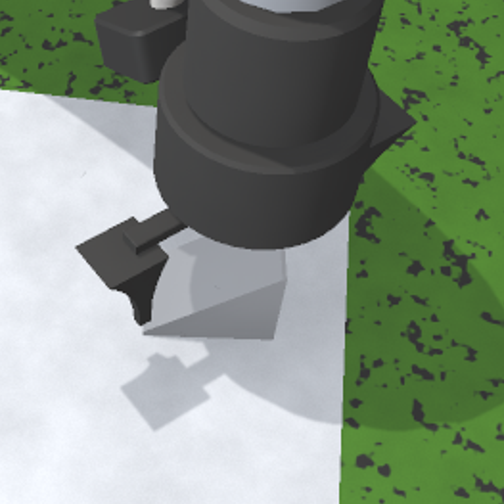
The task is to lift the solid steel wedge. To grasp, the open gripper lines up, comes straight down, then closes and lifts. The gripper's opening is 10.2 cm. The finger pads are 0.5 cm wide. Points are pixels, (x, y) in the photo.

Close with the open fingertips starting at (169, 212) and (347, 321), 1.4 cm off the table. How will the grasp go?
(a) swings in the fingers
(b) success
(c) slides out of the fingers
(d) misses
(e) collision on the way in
c
